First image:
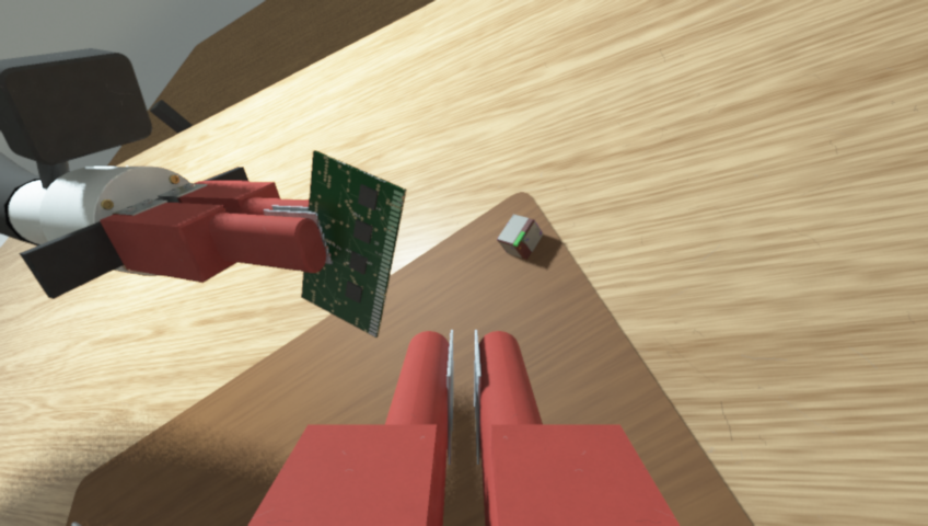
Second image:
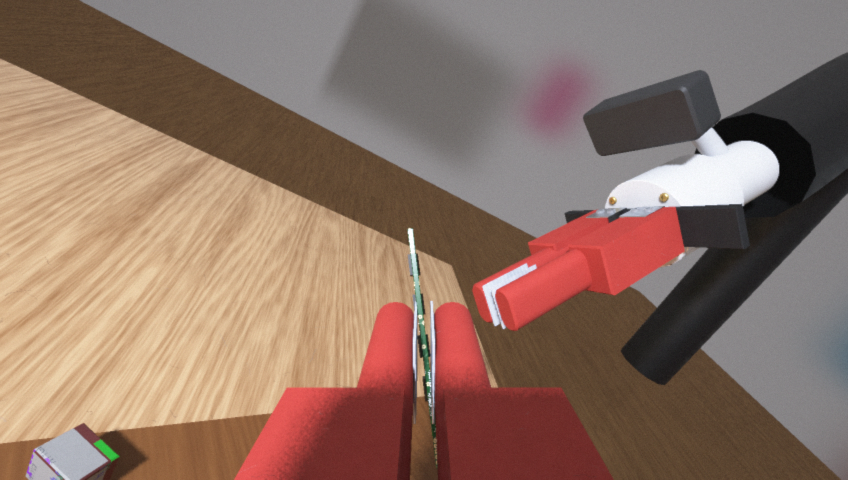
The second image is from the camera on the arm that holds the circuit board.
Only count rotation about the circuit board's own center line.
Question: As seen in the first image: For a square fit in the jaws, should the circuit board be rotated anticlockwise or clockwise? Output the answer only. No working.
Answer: Anticlockwise

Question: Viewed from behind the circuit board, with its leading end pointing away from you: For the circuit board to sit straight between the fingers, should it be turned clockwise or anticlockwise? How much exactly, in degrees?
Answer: Clockwise, 7.1°

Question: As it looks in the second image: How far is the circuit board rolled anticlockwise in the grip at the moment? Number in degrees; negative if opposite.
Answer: +7.1

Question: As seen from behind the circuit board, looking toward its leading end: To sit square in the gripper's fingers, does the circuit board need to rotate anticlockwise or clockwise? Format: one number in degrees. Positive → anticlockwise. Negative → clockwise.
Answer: -7.1

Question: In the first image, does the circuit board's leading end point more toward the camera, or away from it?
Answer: Toward
